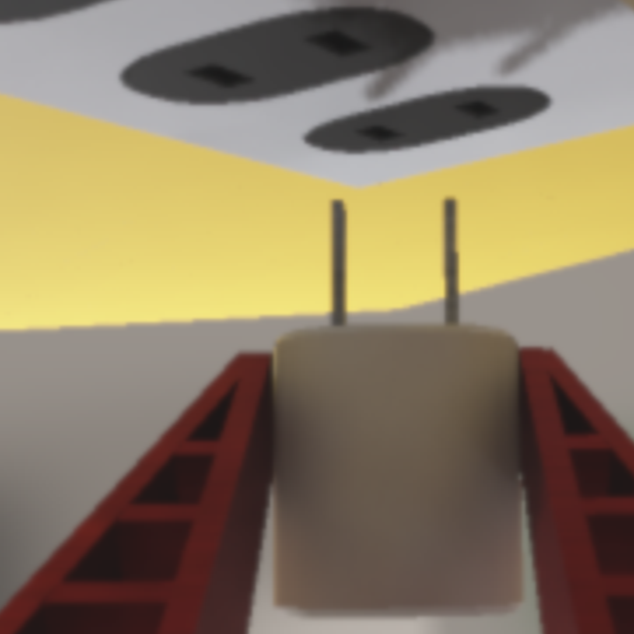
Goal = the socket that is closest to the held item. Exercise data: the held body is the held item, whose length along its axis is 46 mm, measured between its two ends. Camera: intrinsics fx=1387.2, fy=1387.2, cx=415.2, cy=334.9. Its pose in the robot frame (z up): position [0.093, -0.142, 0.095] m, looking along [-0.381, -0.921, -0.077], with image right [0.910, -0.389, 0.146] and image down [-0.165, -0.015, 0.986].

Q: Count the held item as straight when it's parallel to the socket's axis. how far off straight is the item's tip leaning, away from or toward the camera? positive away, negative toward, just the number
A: +4°
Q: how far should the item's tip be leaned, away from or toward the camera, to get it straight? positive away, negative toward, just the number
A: -4°
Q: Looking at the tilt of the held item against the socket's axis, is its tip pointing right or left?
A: Right
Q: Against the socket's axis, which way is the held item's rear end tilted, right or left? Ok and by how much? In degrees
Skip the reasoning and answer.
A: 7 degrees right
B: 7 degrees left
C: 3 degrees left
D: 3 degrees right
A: B
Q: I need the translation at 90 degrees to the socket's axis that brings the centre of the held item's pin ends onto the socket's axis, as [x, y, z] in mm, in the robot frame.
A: [3.3, -6.1, 0.0]
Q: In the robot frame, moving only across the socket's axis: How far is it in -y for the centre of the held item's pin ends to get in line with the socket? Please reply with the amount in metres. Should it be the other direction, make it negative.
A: +0.0061
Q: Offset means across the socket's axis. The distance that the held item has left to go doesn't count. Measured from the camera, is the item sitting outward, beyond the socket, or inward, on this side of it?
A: Inward
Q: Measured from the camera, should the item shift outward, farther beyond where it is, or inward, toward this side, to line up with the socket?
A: Outward
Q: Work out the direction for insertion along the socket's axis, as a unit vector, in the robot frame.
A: [0.00, 0.00, -1.00]
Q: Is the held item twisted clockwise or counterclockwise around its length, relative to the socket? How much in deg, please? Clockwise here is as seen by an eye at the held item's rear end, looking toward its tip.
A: Clockwise, 23 degrees
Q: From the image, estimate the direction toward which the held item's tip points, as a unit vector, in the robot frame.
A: [0.09, -0.12, -0.99]
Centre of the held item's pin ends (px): (394, 203)
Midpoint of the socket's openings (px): (428, 121)
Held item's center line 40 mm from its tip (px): (398, 558)
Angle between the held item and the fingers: 58 degrees
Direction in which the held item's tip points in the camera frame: [-0.01, -0.99, 0.15]
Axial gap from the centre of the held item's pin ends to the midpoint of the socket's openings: 0.0099 m
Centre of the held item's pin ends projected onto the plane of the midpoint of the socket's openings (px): (381, 119)
